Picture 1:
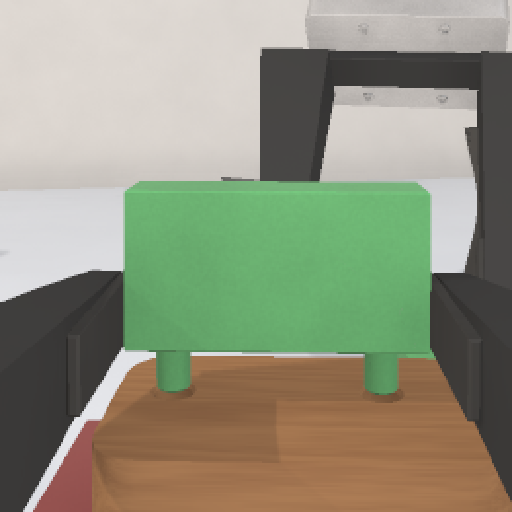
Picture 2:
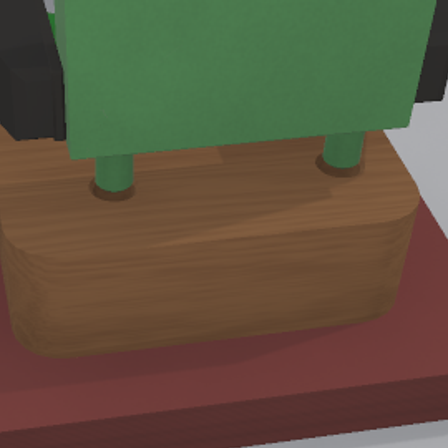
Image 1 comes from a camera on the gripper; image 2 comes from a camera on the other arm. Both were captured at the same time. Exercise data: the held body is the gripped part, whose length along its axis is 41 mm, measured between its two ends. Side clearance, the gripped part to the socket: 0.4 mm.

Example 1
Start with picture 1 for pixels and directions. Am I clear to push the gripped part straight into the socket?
Yes. It's lined up and straight, so guide it straight in.
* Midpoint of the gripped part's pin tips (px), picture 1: [276, 388]
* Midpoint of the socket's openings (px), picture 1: [276, 391]
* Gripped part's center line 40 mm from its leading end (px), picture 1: [277, 189]
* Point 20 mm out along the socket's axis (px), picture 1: [277, 292]
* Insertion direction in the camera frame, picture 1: [0.00, 1.00, 0.03]
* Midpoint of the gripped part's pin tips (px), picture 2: [229, 171]
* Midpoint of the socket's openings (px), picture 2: [228, 174]
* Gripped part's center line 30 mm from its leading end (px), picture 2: [243, 7]
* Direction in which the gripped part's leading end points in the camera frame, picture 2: [-0.01, 0.67, 0.74]
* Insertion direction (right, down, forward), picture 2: [-0.01, 0.67, 0.74]
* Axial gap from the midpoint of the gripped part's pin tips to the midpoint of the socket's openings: 0.7 mm
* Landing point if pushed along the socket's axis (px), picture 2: [228, 174]
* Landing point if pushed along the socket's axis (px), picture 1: [276, 391]
